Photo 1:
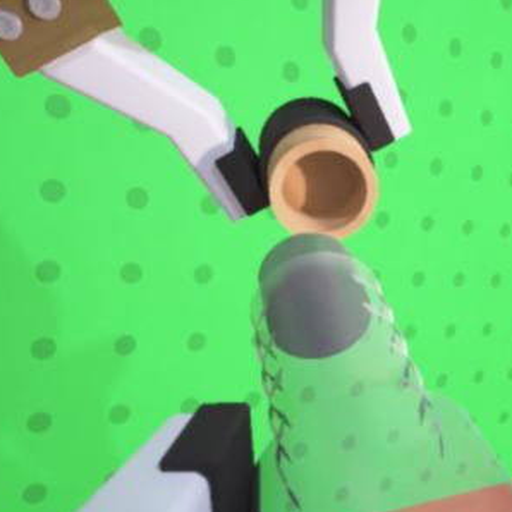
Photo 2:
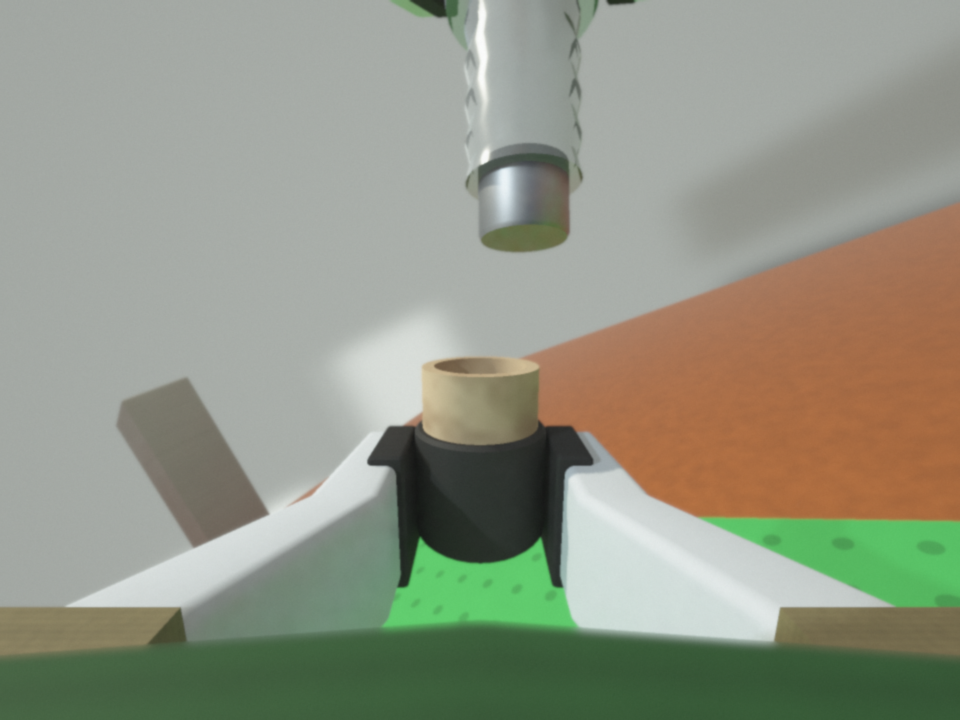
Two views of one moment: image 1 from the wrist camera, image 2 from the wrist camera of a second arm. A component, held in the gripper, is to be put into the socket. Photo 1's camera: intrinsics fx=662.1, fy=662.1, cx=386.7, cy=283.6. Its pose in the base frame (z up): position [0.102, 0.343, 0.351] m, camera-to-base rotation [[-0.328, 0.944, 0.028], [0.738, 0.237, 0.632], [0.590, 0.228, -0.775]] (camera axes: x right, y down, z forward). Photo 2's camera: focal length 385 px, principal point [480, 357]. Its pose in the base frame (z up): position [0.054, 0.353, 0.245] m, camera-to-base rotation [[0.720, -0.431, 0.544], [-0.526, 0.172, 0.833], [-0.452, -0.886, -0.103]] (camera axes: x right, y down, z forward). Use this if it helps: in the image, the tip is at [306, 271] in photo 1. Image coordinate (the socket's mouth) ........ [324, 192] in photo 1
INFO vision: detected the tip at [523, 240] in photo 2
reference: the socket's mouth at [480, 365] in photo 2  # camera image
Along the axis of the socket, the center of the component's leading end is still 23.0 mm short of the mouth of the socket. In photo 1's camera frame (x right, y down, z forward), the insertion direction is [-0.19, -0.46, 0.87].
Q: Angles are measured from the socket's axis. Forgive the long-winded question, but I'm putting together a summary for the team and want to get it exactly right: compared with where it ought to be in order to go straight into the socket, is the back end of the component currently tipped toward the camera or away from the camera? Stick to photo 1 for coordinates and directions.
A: Away
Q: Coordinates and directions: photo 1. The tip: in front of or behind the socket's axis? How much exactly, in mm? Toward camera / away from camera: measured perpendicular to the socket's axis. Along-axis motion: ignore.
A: 4.7 mm behind
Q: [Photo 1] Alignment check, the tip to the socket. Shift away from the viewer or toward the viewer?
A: toward
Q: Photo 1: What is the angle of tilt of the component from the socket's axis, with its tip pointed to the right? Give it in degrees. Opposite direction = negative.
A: -3
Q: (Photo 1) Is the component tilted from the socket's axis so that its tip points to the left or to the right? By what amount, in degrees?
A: 3° left
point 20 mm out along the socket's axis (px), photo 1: [337, 230]
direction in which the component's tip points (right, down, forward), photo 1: [-0.27, -0.58, 0.77]
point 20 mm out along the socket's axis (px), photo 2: [480, 255]
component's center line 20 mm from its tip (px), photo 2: [522, 133]
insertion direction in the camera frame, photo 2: [0.00, 0.99, 0.15]
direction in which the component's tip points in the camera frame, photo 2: [0.01, 1.00, -0.02]
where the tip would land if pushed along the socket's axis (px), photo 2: [521, 362]
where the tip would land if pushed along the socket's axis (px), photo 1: [296, 222]
